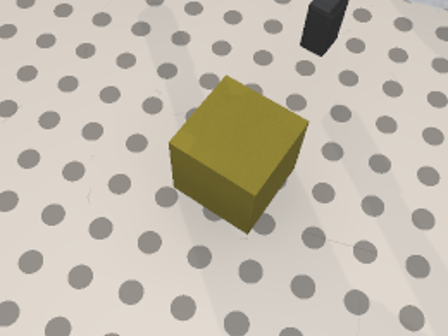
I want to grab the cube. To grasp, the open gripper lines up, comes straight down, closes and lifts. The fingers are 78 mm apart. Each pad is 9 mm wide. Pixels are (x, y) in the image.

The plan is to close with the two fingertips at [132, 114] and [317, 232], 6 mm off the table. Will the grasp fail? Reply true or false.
false
